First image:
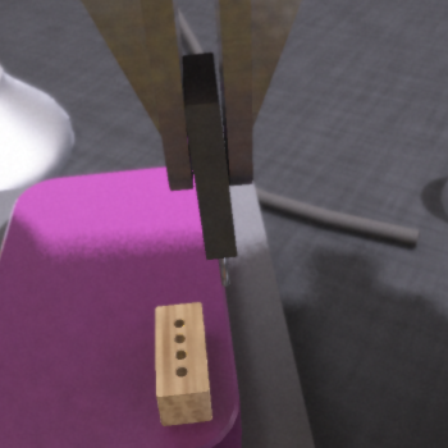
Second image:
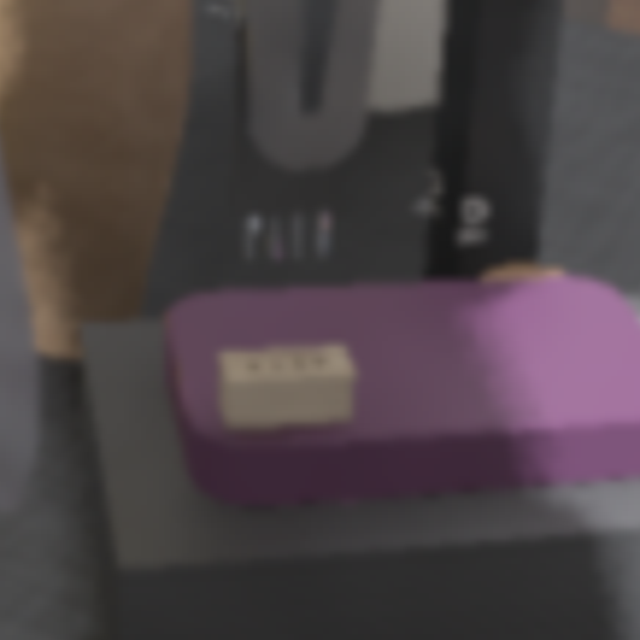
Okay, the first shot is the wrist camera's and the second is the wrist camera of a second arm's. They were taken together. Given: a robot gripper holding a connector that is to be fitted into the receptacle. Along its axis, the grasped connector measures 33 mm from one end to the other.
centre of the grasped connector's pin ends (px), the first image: x=223, y=258
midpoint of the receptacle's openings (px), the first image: x=180, y=346
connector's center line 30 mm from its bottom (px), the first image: x=201, y=95
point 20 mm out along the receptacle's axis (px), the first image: x=169, y=264
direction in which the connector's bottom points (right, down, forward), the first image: [0.11, 0.86, 0.50]
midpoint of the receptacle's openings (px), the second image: x=286, y=363
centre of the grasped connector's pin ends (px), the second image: x=285, y=255
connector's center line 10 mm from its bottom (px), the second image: x=287, y=190
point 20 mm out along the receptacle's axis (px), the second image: x=291, y=244
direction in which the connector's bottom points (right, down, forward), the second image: [-0.07, 0.93, 0.37]
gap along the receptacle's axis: 22.3 mm
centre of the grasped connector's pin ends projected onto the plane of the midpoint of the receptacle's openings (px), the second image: x=280, y=392
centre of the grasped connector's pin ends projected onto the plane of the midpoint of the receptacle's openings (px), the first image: x=230, y=352

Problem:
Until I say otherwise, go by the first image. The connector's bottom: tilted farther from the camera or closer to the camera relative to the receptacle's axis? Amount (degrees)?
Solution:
0 degrees

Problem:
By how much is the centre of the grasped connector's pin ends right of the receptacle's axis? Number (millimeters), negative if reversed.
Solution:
+8.8

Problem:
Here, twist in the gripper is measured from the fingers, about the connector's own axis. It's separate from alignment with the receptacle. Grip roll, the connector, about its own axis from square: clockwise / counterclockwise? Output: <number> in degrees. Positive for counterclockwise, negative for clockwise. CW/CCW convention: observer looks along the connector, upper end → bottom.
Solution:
0

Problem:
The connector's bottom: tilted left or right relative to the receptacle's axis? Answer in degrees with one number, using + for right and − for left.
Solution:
+2

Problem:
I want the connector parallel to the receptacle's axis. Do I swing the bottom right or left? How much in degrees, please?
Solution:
left, 2 degrees

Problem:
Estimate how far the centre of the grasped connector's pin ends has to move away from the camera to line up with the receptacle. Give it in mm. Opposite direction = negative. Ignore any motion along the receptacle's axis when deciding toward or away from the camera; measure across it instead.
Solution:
+2.6

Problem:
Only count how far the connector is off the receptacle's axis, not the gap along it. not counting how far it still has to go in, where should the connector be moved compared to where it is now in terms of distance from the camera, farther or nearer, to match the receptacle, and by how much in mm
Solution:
farther, 2.6 mm
